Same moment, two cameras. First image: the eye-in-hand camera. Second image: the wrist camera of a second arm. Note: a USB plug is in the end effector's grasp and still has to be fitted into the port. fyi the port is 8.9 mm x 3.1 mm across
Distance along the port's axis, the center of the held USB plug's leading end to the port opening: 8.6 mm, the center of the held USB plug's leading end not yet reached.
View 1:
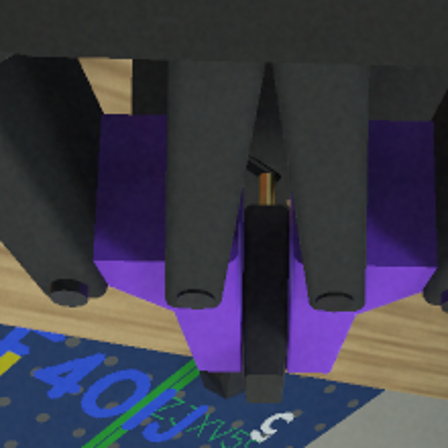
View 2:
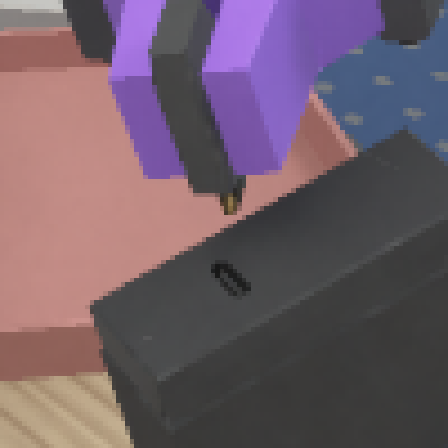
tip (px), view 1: (267, 186)
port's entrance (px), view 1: (260, 169)
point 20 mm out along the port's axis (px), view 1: (263, 280)
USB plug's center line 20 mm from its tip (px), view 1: (265, 308)
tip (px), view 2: (235, 196)
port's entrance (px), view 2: (230, 279)
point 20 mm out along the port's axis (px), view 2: (200, 176)
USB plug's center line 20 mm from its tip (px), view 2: (199, 94)
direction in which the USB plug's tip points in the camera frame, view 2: [0.29, 0.69, 0.67]
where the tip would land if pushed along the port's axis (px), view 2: (247, 239)
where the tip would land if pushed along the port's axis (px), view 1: (265, 137)
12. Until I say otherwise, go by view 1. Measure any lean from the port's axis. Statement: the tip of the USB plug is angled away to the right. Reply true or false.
true
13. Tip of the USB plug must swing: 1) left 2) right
1
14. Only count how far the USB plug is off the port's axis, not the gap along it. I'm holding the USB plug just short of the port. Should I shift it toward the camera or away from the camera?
I should shift it away from the camera.
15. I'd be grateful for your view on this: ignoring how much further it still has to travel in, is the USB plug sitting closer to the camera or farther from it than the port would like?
closer
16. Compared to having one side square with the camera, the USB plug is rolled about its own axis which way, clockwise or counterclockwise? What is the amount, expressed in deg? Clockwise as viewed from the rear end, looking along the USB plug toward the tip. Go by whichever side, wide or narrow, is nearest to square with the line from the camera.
0°
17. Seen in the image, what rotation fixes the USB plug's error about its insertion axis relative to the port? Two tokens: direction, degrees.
anticlockwise 42
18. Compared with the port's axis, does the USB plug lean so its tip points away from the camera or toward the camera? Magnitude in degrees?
toward, 2°
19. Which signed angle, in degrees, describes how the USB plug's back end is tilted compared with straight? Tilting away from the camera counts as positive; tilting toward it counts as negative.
+2°
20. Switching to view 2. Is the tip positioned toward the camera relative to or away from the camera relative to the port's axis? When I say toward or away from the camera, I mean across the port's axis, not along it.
away
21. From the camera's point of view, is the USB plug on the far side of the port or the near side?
The far side
